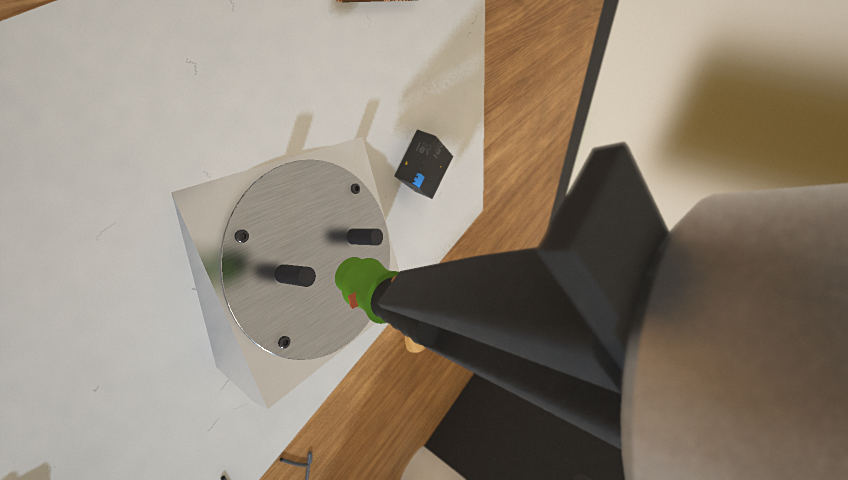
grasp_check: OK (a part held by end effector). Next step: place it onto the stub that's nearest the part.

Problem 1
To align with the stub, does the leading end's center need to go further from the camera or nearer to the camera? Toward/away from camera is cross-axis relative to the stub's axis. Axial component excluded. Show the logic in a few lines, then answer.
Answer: Leading end at (351, 274), stub at (307, 276)
Gap along the axis ≈ 30.6 mm
Pushed straight on, it lands at (311, 270)
Its miss has a component of 3.0 px further from the camera
Scale that way ≈ 1.66 px/mm
Offset = 3.0 / 1.66 = 1.8 mm
Answer: Nearer
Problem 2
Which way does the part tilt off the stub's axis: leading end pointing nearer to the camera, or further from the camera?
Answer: Further
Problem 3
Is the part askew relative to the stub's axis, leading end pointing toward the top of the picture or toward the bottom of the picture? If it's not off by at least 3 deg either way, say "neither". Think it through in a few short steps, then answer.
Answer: Leading end at (351, 274)
50 mm back along its center line: (421, 317)
If it were straight, that would be at (437, 283)
The difference has a component of 35.3 px toward the bottom of the picture
At about 2.65 px/mm, that's 35.3 / 2.65 = 13.3 mm
Its rear end leans asin(13.3 / 50) = 15° that way, so its leading end points toward the top of the picture
Answer: Up
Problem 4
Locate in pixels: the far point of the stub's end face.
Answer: (315, 277)
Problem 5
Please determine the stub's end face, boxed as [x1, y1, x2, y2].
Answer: [298, 266, 315, 286]
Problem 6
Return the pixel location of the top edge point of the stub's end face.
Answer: (308, 266)
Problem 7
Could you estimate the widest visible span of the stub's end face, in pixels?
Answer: 20
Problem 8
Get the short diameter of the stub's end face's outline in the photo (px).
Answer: 17
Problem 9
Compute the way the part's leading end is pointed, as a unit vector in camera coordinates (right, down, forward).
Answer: [-0.66, -0.27, 0.71]
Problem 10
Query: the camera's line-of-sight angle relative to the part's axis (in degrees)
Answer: 38
